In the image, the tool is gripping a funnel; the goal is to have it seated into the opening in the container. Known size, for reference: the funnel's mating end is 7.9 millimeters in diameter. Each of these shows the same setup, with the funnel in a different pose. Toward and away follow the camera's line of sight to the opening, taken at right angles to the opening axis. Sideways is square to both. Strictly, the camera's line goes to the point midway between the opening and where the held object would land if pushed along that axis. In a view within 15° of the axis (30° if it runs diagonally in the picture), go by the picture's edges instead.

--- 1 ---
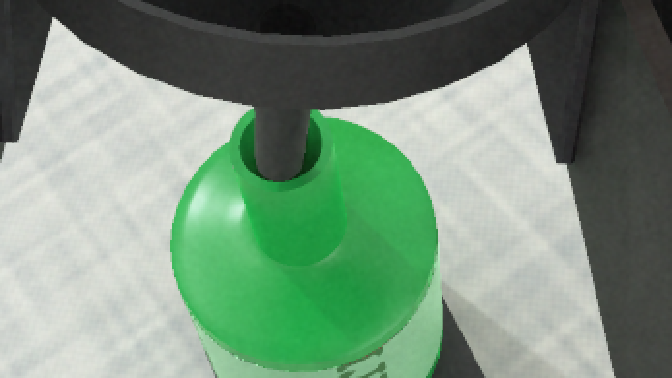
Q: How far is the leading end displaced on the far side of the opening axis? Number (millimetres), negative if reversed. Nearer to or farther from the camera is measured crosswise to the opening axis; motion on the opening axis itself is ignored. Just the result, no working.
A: -4
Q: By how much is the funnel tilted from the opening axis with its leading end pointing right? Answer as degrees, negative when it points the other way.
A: -8
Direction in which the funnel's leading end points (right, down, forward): [-0.04, 0.57, 0.82]

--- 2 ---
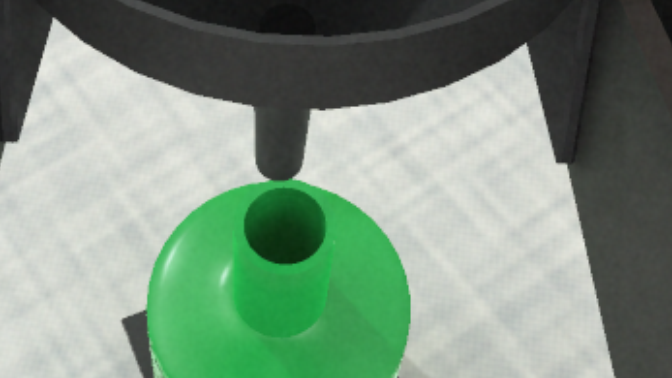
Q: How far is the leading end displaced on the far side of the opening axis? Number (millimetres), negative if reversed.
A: +5
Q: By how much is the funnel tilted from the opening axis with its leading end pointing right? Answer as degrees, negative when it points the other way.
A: 0
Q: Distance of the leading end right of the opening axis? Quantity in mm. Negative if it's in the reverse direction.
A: -1
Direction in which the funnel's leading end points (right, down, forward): [-0.04, 0.57, 0.82]

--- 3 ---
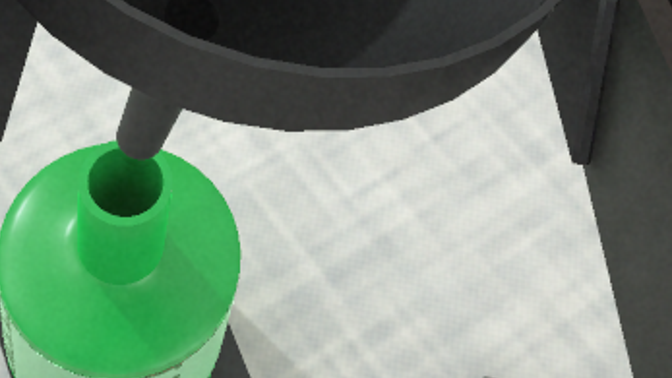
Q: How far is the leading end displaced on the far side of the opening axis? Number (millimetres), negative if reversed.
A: -6
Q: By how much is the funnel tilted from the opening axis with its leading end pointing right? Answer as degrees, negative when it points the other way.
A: -8
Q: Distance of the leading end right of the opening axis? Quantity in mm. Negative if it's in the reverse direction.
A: +1
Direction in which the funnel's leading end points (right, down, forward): [-0.26, 0.52, 0.81]

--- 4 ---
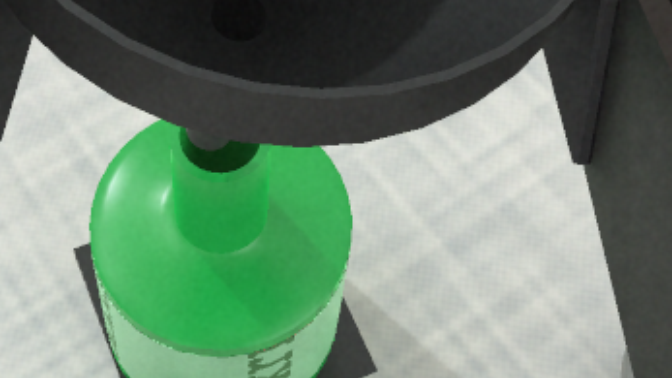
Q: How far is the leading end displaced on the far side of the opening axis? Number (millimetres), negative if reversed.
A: -2
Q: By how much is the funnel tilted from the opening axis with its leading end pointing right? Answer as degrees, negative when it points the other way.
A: -6
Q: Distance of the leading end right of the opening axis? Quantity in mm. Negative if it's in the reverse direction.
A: -1
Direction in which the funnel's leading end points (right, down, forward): [-0.15, 0.49, 0.86]

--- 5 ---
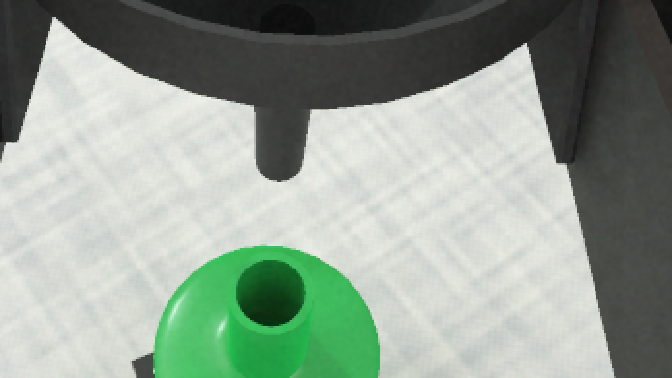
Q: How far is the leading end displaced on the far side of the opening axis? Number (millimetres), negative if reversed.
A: -2
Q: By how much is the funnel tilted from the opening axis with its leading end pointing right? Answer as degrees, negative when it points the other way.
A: 0
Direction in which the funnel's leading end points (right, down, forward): [-0.04, 0.57, 0.82]

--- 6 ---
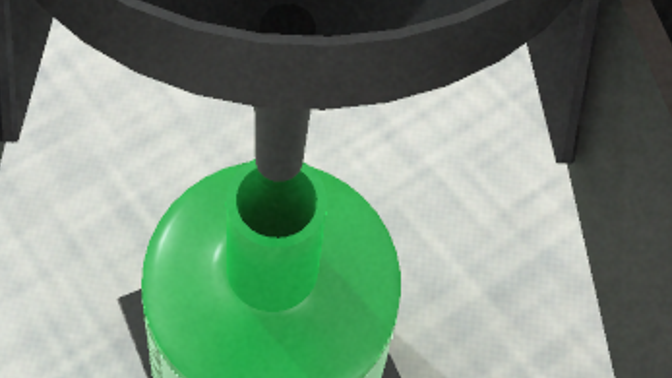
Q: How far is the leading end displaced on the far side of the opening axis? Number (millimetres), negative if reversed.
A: 0
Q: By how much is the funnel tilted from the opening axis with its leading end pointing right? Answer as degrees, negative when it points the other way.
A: 0
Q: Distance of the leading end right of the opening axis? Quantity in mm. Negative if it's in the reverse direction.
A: 0
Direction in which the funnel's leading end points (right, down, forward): [-0.04, 0.57, 0.82]

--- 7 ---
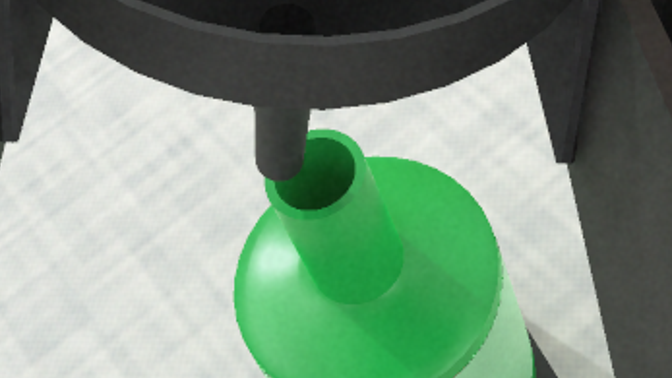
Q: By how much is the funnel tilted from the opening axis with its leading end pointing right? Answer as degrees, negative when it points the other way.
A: -14
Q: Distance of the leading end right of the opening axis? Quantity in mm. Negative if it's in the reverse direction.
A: -3
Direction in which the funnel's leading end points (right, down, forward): [-0.04, 0.57, 0.82]

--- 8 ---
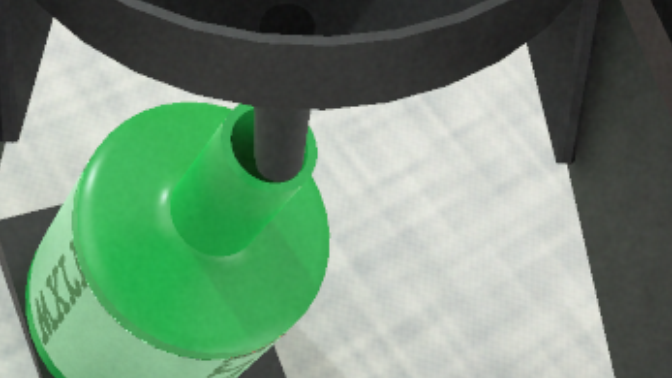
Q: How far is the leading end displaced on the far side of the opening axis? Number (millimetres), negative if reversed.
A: -4
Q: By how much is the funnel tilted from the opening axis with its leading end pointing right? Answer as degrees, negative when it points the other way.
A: +16
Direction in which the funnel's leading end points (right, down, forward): [-0.04, 0.57, 0.82]
